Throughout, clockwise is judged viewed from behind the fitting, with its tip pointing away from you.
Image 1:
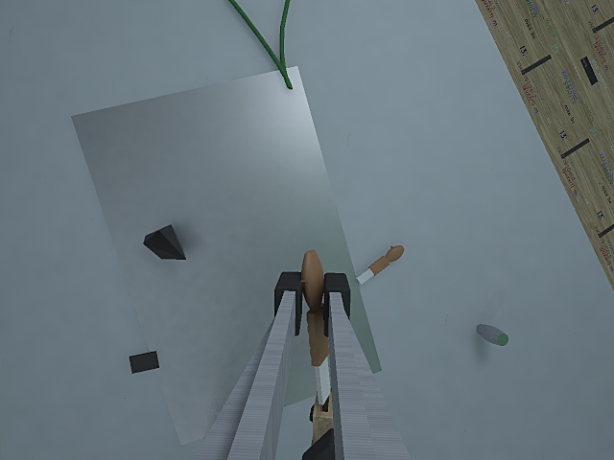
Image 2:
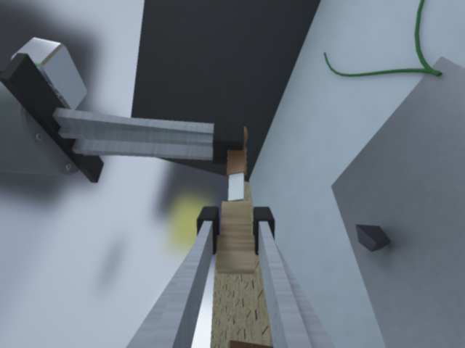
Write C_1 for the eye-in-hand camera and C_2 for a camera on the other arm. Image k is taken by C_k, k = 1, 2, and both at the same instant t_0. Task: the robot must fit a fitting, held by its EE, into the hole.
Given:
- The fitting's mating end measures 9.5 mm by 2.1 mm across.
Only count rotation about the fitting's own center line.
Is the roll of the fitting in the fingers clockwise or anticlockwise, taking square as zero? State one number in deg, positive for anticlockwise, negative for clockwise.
-23
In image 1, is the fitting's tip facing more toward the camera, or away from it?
away
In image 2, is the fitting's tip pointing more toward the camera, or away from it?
toward
